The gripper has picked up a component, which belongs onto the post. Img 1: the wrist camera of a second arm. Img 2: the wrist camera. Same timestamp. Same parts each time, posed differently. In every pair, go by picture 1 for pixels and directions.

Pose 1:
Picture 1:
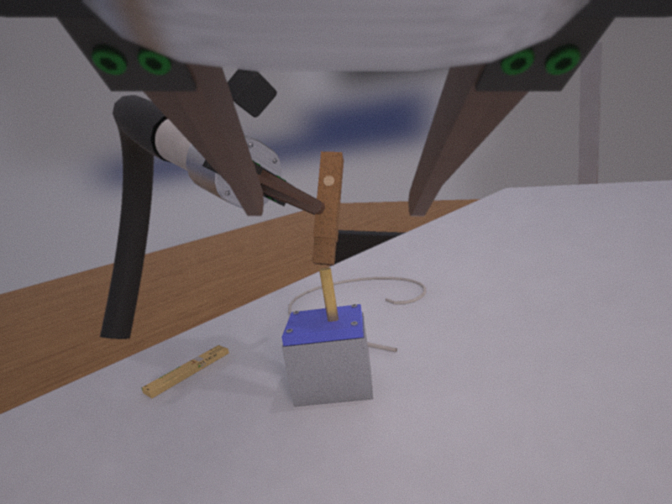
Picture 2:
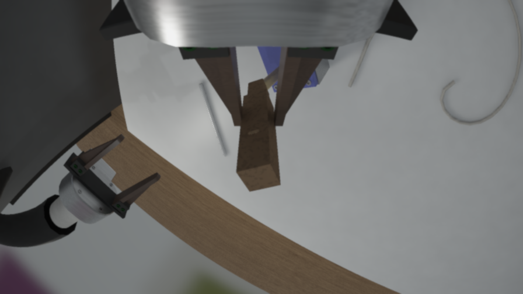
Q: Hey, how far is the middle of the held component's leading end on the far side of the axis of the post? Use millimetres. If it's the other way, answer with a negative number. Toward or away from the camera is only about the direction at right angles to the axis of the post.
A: -1.3

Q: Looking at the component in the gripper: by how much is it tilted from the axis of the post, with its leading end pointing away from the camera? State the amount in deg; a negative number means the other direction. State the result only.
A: -23

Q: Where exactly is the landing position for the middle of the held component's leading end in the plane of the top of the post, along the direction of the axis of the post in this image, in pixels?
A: (324, 269)

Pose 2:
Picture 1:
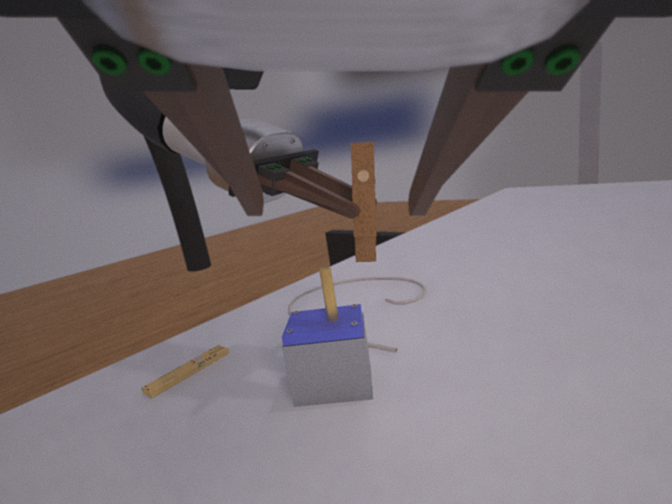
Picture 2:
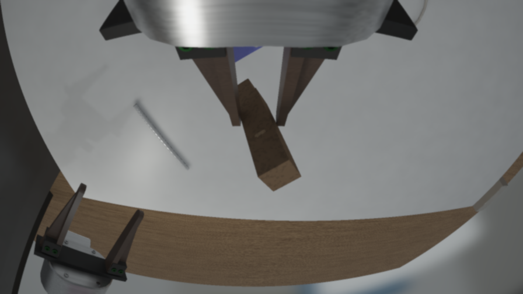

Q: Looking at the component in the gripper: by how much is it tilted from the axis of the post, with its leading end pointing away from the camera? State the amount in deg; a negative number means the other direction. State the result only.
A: -9

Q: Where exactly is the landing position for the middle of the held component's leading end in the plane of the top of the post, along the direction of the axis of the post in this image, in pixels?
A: (366, 263)

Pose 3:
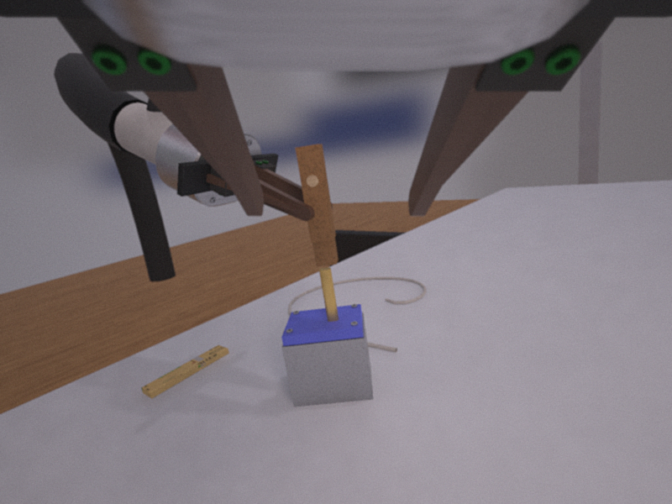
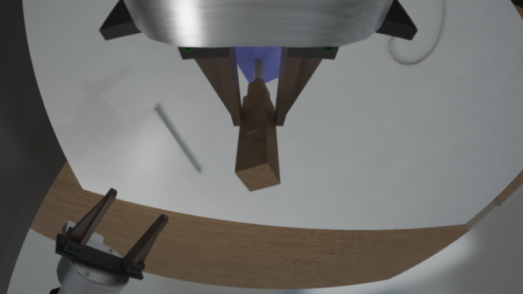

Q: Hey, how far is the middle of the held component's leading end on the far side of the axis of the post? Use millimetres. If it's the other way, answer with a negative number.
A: -0.9

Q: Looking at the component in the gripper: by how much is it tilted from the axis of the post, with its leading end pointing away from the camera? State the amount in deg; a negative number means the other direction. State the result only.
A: 0

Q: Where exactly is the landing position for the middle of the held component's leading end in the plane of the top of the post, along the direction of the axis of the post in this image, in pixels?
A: (328, 268)

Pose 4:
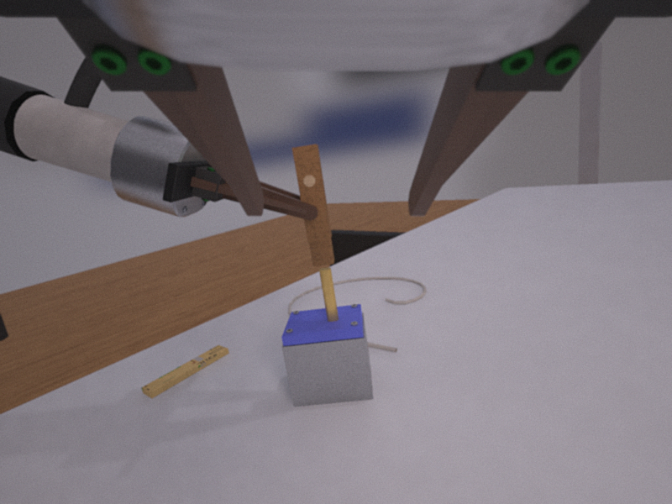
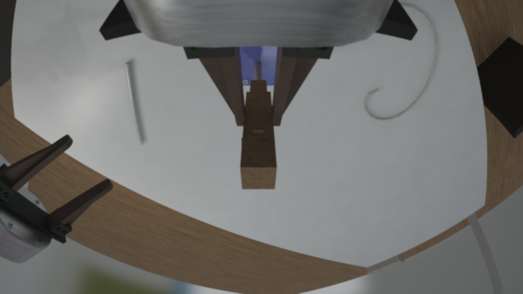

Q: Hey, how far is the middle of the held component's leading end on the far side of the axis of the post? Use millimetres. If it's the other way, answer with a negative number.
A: 0.0

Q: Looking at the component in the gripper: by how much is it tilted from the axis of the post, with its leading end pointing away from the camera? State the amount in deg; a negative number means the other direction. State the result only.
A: 0

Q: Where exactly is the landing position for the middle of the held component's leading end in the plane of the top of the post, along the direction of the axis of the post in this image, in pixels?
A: (324, 269)

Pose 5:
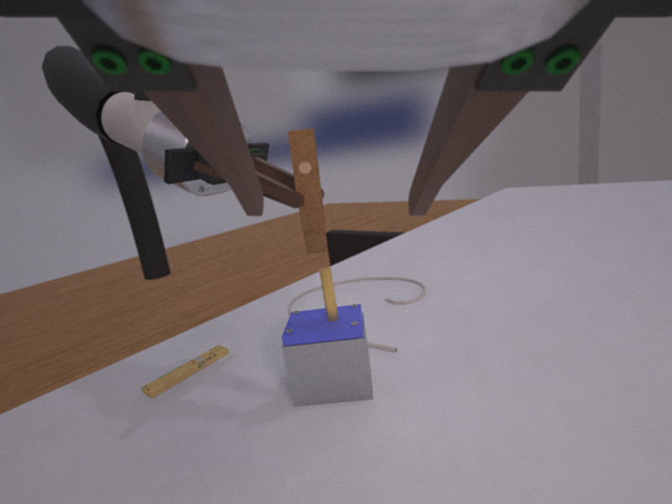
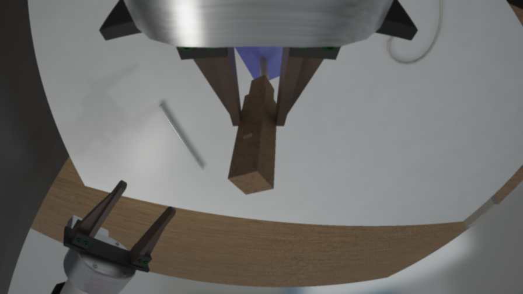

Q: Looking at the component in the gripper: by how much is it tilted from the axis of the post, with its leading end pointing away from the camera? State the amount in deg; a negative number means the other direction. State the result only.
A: 7

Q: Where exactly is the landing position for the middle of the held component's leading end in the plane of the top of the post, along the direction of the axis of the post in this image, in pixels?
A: (320, 269)

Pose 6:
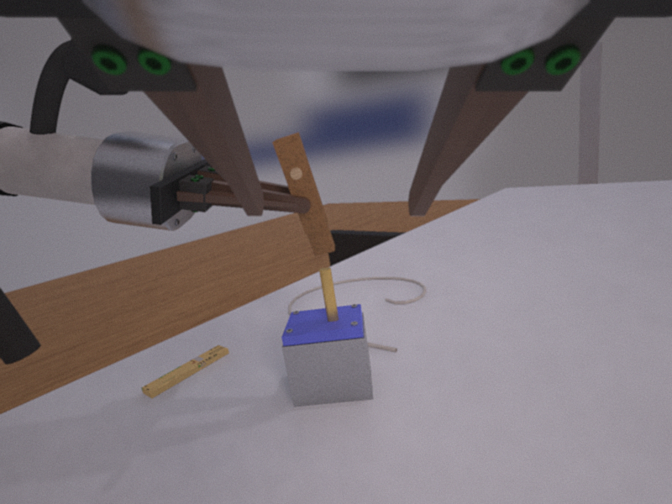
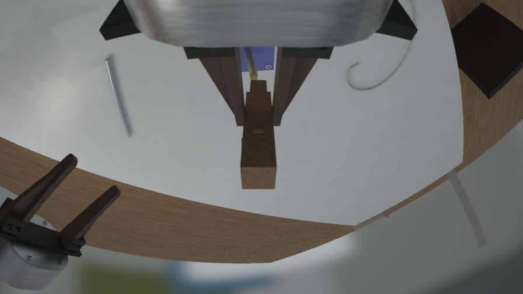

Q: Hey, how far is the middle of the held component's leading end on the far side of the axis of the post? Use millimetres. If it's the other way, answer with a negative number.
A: 1.3

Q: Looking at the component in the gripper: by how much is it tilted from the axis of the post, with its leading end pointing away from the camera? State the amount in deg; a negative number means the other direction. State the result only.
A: 8

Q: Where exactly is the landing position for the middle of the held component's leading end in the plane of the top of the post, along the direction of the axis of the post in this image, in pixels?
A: (327, 268)
